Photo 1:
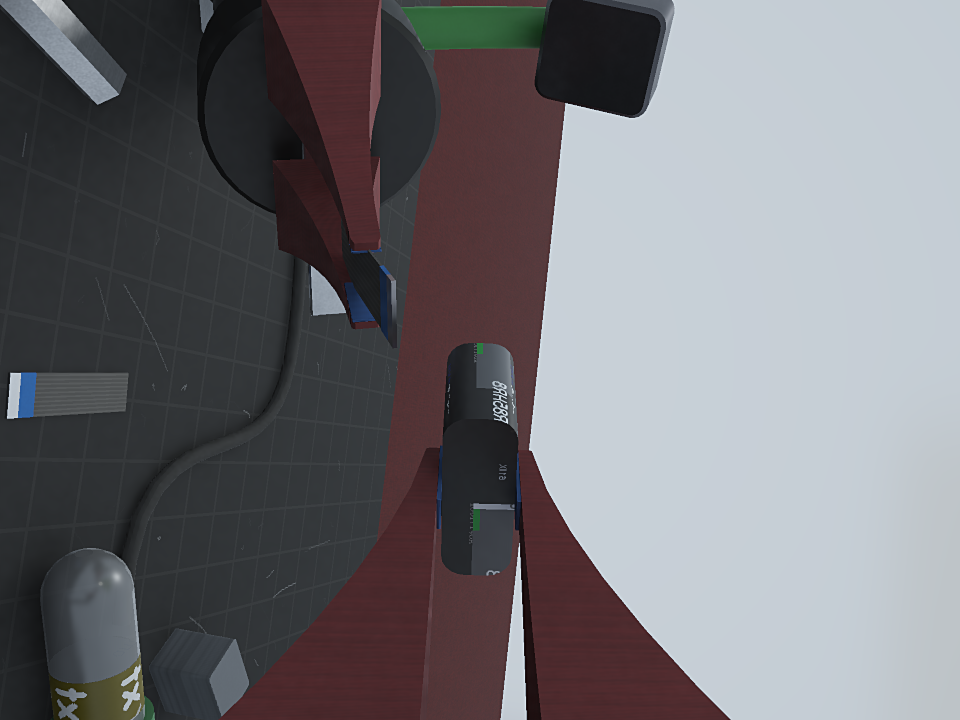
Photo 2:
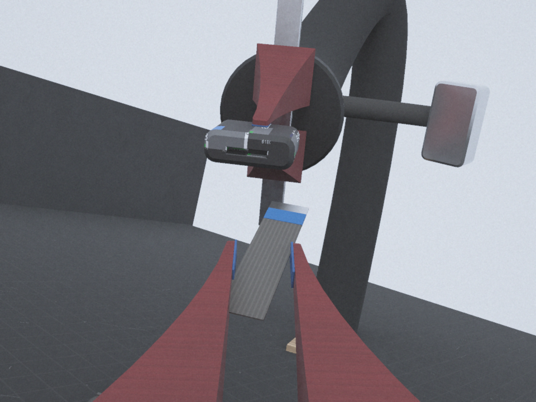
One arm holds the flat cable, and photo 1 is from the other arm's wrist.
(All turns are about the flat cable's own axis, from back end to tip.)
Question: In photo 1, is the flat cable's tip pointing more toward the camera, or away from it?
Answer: toward
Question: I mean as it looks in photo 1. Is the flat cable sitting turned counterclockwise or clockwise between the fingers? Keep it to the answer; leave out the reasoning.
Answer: clockwise
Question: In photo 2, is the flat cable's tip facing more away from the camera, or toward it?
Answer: away
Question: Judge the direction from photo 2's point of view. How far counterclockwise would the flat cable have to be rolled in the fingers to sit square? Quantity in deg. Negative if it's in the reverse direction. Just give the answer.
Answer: -2
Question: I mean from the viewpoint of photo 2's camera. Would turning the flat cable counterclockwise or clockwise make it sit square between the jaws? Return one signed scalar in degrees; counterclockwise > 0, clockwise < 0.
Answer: -2
